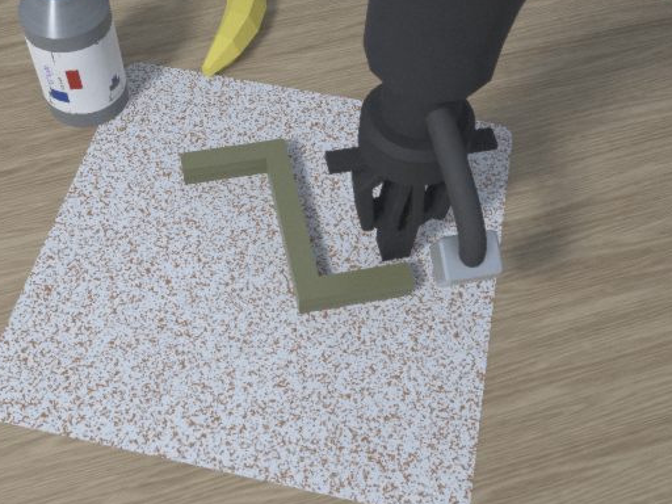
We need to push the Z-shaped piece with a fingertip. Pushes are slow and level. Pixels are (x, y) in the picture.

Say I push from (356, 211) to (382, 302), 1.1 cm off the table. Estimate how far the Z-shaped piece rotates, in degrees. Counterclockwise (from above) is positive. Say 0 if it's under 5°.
-9
